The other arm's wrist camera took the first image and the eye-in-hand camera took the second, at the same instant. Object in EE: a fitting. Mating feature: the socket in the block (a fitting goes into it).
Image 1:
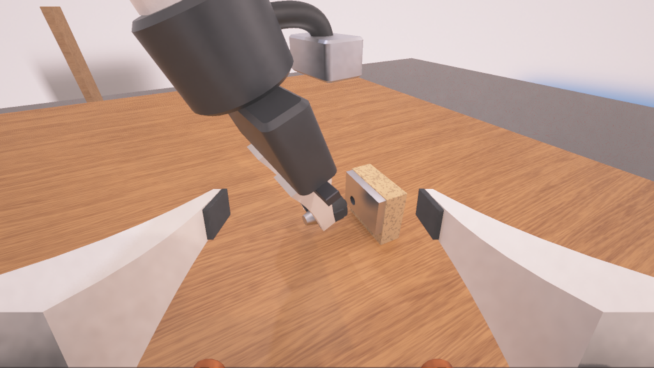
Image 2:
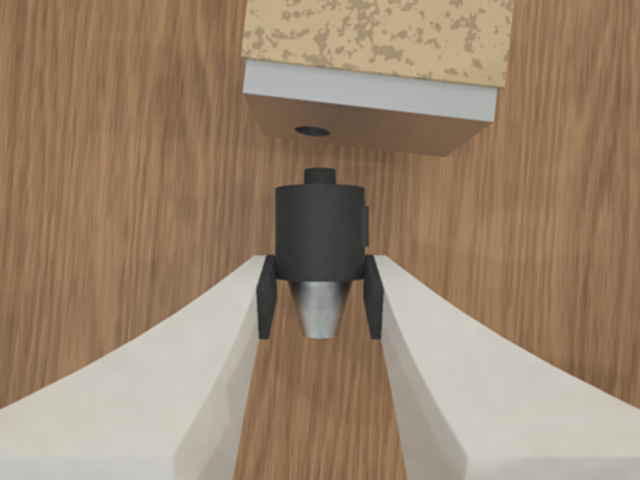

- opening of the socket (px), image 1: (352, 200)
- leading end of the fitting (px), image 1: (344, 202)
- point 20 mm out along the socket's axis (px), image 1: (334, 206)
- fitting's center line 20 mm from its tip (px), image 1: (327, 210)
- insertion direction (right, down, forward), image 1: [0.90, -0.24, 0.35]
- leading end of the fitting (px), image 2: (320, 169)
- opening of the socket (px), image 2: (312, 131)
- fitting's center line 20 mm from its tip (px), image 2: (320, 244)
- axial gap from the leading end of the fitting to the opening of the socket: 10.9 mm
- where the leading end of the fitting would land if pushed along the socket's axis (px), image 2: (324, 129)
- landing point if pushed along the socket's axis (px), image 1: (354, 199)
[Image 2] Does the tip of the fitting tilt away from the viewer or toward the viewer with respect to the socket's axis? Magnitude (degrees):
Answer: 1 degree toward
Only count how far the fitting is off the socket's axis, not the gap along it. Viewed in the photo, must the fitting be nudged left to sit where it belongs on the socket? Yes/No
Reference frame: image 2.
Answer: Yes
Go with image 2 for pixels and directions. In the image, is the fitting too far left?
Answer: No
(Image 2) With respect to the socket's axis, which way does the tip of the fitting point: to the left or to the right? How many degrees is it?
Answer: 7 degrees left
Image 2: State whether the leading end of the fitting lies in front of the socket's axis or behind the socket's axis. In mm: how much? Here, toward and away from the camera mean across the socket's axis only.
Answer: 3.4 mm in front
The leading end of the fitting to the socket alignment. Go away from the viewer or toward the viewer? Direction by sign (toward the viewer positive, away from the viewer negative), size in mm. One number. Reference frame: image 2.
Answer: -3.4
